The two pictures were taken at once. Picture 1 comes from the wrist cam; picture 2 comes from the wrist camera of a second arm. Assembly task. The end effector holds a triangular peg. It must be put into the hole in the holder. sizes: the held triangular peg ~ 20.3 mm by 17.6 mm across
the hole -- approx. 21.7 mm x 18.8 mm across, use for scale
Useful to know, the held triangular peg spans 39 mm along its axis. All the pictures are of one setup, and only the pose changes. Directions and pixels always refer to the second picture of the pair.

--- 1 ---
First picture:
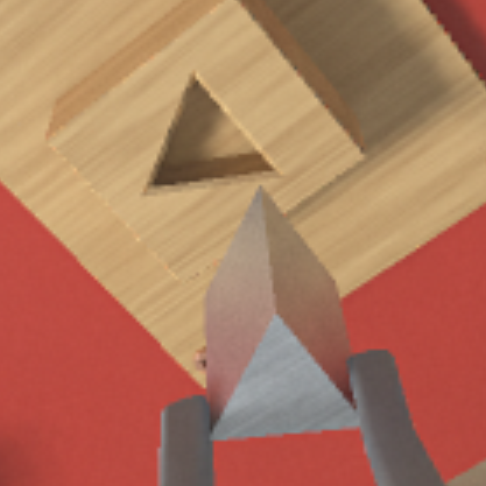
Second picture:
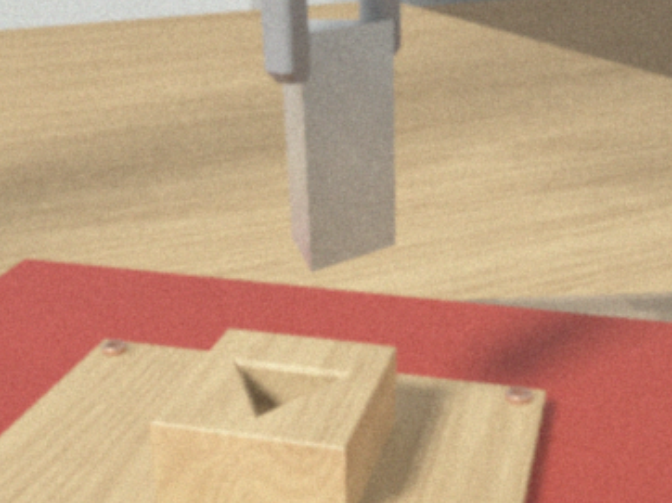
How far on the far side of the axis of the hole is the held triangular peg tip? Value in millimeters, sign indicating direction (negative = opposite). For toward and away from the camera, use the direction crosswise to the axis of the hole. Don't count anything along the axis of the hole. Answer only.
+0.2
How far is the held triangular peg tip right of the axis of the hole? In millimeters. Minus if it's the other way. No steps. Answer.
+10.6
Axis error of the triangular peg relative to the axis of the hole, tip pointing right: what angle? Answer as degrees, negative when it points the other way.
+1
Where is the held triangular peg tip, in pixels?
(333, 251)

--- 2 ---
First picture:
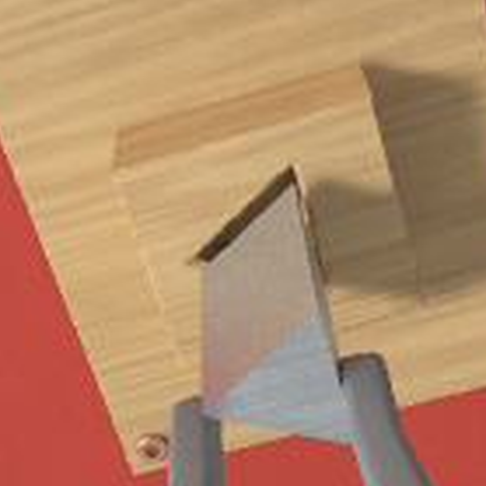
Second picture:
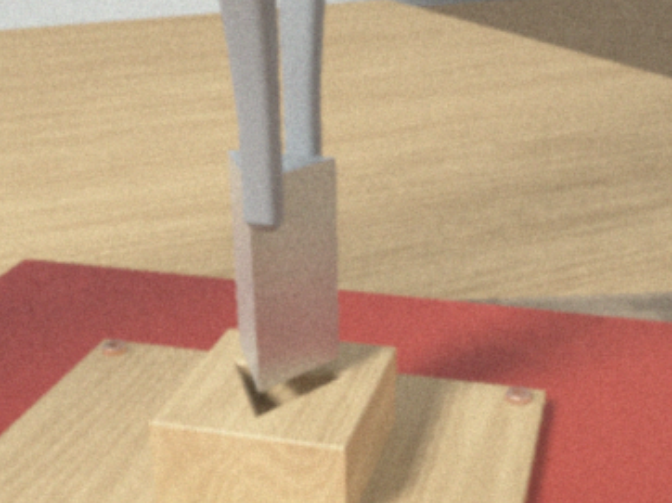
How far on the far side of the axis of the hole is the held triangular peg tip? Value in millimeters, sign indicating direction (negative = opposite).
0.0
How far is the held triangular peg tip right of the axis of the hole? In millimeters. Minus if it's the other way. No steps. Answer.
0.0
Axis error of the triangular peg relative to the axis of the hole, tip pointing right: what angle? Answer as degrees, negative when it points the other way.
0
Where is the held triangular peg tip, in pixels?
(279, 364)

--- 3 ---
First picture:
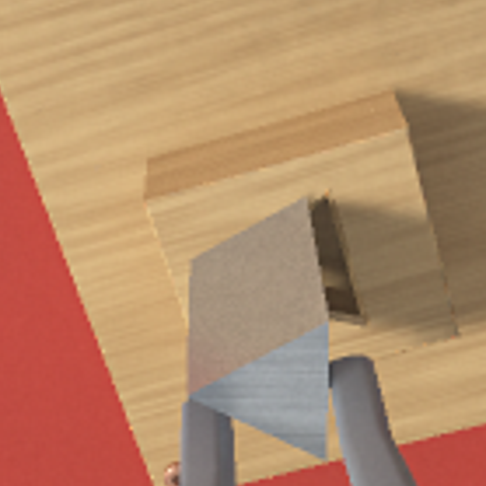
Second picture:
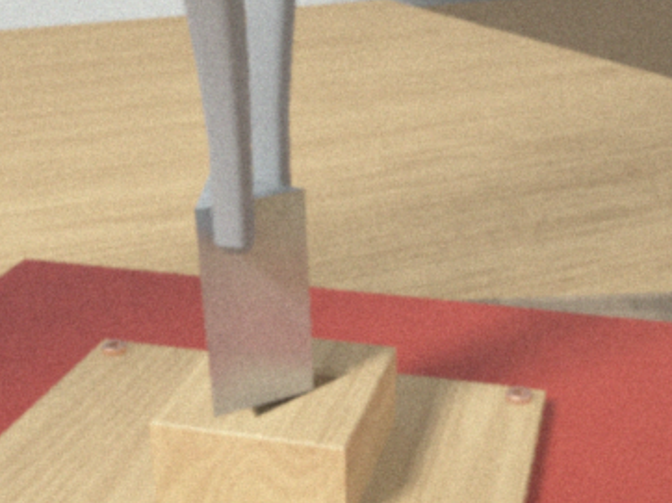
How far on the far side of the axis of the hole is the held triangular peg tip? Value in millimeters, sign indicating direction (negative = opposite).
-3.3
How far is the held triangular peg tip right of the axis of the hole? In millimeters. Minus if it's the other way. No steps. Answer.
-5.6
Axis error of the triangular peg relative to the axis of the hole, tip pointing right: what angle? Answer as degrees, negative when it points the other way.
+1
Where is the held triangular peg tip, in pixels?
(251, 390)

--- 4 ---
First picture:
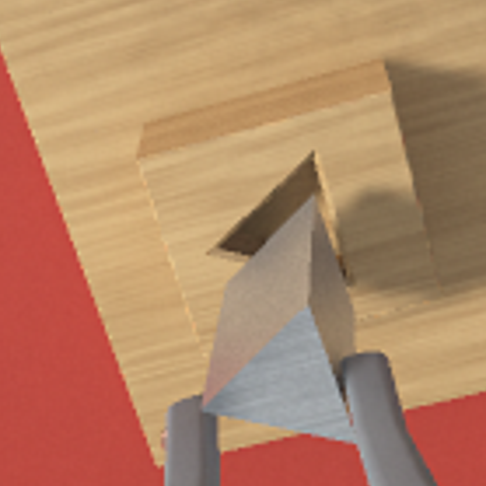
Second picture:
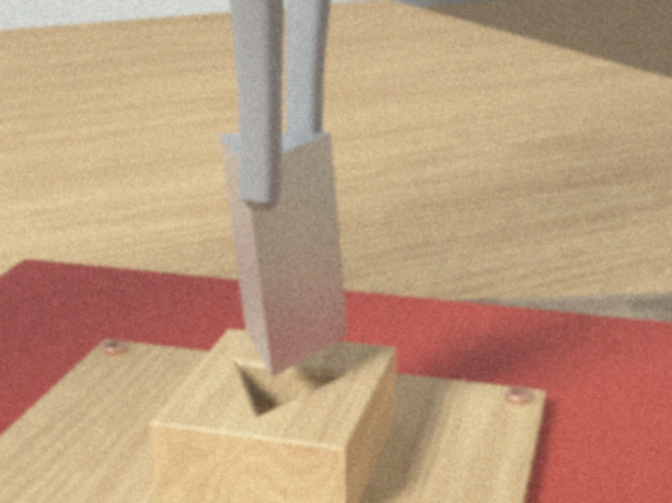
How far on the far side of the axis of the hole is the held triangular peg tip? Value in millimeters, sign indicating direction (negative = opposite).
-0.6
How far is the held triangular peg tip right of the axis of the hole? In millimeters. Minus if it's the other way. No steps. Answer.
+1.9
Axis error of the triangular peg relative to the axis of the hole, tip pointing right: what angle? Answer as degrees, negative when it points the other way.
+4
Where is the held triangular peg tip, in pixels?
(288, 346)

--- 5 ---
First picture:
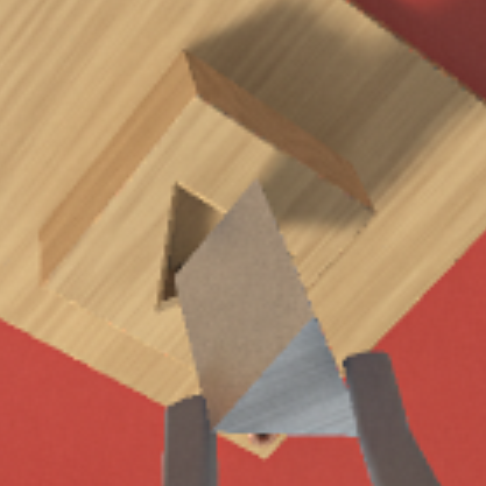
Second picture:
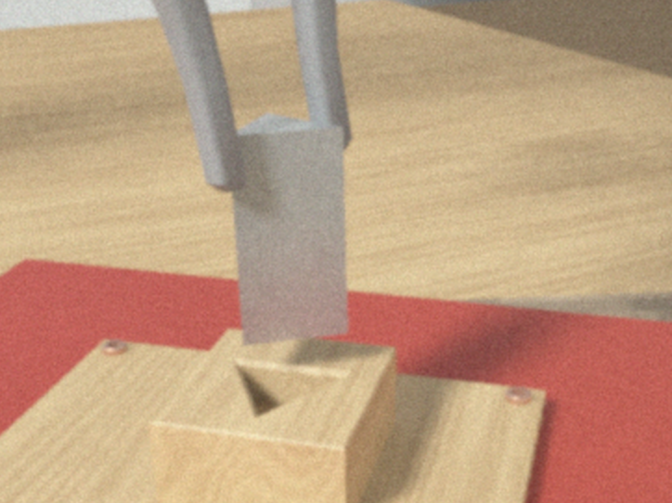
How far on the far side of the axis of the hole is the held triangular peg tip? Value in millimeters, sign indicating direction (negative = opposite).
+6.5
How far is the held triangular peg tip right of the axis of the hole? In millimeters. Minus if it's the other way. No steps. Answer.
+2.3
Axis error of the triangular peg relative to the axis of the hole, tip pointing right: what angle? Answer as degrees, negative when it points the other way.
+1
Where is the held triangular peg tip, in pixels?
(289, 328)
